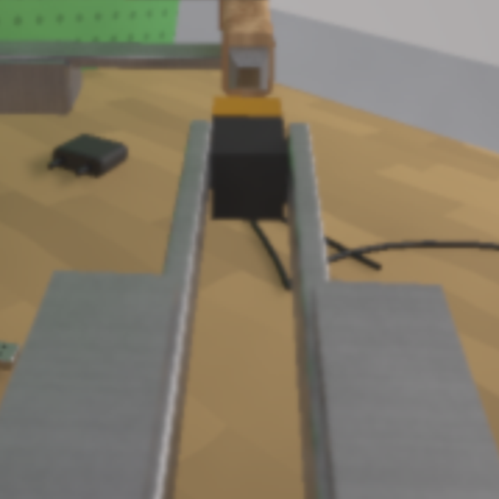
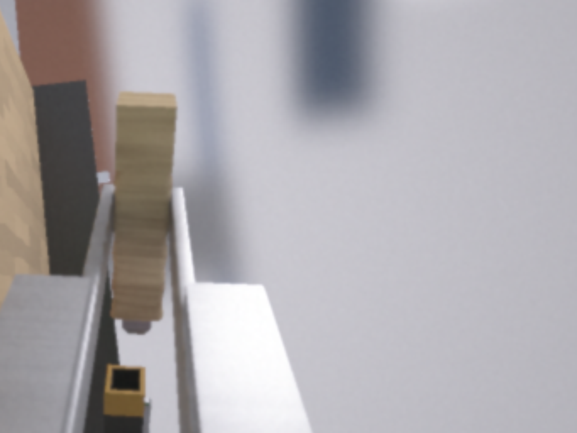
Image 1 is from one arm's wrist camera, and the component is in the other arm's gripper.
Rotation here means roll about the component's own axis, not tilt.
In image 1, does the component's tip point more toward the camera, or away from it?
toward
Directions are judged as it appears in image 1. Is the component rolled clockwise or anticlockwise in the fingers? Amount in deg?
0°
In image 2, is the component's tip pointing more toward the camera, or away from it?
away
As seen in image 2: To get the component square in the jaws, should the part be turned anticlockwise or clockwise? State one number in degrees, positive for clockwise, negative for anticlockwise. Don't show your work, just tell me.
0
